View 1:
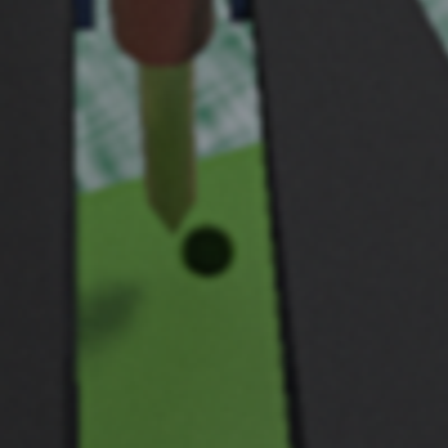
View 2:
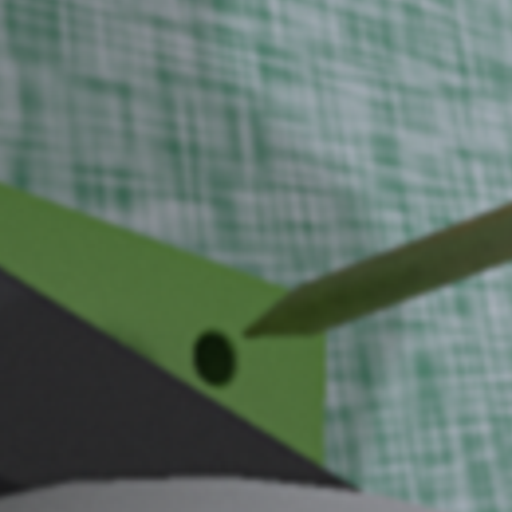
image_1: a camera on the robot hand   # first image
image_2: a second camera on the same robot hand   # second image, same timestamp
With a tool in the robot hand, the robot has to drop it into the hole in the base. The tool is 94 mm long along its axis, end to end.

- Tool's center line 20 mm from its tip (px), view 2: (407, 271)
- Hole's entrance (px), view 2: (216, 358)
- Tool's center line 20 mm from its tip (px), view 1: (167, 125)
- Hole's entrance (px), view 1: (206, 250)
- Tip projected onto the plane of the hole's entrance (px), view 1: (174, 266)

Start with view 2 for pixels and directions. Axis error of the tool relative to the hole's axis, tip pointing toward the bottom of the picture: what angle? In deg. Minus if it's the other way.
0

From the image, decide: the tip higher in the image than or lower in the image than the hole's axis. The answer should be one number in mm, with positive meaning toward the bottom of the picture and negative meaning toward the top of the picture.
-1.2
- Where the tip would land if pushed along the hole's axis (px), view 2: (186, 356)
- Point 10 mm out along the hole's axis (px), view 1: (205, 202)

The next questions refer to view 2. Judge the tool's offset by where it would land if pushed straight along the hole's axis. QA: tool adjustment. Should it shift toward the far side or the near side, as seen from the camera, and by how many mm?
Far side, 3.6 mm

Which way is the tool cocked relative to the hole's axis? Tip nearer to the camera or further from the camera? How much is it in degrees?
0°
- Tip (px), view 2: (244, 334)
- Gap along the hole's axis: 7.5 mm
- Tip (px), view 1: (173, 231)
